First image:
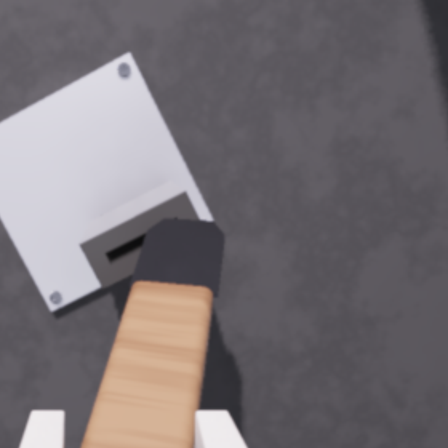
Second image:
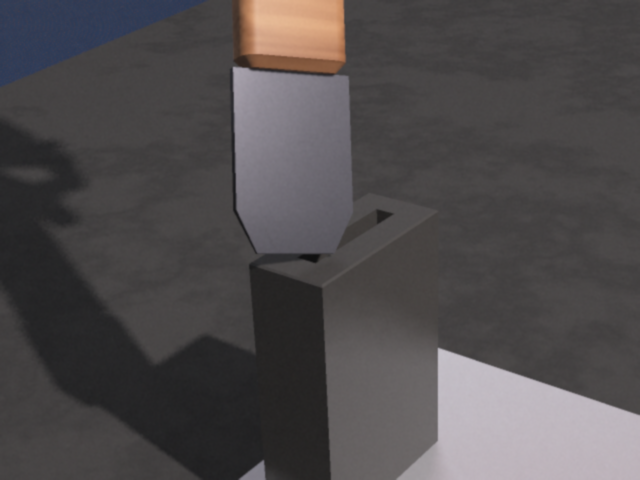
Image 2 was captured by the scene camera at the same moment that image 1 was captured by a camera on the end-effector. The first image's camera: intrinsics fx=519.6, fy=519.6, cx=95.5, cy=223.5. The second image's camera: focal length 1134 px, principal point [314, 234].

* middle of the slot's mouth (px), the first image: [143, 241]
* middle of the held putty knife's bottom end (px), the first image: [188, 220]
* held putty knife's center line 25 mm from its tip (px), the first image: [177, 268]
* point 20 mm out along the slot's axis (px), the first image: [145, 252]
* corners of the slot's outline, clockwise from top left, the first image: [104, 253], [176, 216], [182, 228], [110, 264]
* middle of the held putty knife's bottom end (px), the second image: [295, 253]
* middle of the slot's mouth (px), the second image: [347, 234]
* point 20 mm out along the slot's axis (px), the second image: [344, 140]
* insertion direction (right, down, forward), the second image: [0.04, 0.90, 0.43]
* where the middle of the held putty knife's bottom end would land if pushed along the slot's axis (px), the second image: [296, 266]
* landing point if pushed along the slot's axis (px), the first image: [187, 219]
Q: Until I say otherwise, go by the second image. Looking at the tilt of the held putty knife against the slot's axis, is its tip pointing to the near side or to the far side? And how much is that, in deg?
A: 30° to the near side
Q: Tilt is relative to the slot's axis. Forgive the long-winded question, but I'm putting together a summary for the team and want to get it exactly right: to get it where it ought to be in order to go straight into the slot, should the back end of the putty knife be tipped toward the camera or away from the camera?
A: Toward
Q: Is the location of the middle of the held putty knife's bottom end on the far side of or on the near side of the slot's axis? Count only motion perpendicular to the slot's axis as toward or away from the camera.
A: near side
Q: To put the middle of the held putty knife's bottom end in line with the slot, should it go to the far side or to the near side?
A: far side
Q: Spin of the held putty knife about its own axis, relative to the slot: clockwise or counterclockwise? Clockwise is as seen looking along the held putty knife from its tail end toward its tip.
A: clockwise
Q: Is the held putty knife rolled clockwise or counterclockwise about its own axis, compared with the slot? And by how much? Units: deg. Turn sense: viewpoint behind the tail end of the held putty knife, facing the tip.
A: 26° clockwise
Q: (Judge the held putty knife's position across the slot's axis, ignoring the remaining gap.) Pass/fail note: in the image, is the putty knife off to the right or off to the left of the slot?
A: Off to the left
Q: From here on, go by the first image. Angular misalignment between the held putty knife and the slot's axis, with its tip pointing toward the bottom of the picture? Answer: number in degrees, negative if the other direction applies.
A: -27
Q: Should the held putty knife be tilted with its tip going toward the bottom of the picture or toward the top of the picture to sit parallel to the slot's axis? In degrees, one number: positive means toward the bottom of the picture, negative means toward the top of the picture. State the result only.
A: 27
